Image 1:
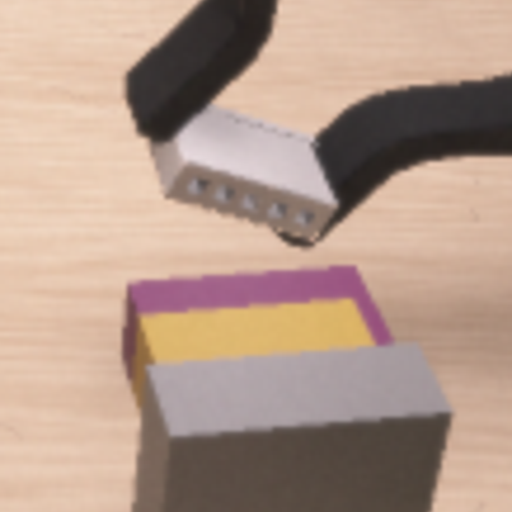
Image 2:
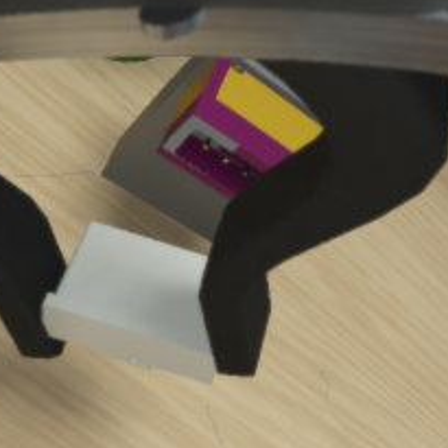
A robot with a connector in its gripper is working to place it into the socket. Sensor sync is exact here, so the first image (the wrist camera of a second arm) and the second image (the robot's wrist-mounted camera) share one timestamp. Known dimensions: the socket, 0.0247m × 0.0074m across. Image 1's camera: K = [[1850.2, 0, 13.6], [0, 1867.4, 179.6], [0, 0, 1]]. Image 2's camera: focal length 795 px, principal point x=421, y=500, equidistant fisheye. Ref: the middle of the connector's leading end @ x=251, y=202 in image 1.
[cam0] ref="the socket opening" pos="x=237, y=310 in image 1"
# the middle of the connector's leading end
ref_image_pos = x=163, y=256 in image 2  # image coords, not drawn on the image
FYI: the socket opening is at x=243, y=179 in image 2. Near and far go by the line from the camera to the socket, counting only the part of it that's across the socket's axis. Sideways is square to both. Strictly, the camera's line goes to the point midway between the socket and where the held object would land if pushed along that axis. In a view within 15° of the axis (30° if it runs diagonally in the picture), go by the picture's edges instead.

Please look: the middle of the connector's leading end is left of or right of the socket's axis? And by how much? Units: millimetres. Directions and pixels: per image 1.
right, 7 mm
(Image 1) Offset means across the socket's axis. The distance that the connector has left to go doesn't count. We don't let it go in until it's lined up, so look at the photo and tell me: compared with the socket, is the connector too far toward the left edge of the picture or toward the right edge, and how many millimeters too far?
Toward the right edge, 7 mm
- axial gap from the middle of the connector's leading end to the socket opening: 23 mm
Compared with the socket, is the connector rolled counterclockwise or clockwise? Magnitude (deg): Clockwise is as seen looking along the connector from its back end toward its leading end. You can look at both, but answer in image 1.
counterclockwise, 22°
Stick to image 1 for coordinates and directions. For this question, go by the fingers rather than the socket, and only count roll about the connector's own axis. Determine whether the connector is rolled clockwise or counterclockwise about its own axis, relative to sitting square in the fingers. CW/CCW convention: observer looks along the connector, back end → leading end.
clockwise
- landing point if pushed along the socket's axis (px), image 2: x=202, y=155
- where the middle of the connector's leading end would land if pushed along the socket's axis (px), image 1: x=300, y=308
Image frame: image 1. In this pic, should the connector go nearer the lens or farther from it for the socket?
Nearer
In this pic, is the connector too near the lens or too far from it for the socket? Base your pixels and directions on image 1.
Too far
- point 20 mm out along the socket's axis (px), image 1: x=198, y=215
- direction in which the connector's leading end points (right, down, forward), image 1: [0.13, 0.59, -0.80]
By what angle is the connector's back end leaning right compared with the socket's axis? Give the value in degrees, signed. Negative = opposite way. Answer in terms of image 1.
2
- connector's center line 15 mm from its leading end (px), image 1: x=227, y=138
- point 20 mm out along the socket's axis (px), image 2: x=213, y=267
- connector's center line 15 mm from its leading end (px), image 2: x=132, y=336
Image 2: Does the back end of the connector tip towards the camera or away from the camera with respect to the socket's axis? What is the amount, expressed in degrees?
towards, 2°
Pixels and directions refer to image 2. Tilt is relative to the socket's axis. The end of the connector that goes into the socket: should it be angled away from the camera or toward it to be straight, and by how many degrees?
Toward the camera, 2°
